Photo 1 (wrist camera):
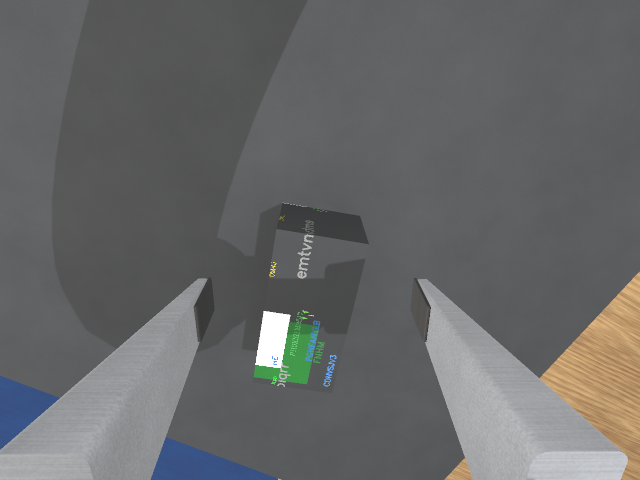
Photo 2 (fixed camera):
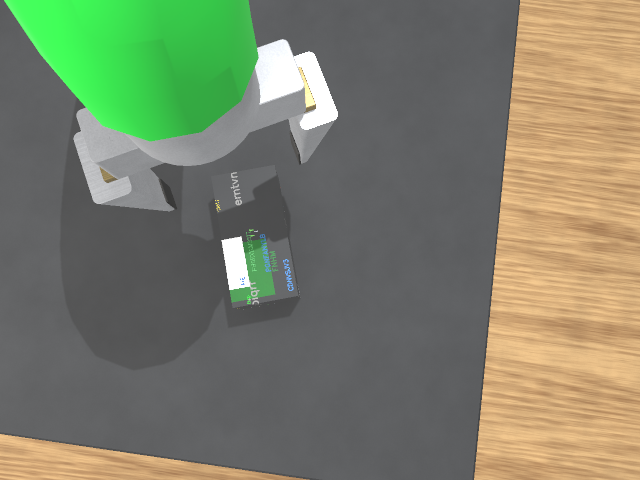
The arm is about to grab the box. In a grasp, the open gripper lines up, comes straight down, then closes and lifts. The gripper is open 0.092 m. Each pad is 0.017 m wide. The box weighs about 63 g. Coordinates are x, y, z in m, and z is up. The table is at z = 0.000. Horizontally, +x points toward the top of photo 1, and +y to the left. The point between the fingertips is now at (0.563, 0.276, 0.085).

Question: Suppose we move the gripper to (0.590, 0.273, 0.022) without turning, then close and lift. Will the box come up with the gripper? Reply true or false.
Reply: false

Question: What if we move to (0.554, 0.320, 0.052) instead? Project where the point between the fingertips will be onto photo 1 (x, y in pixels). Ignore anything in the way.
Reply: (233, 278)
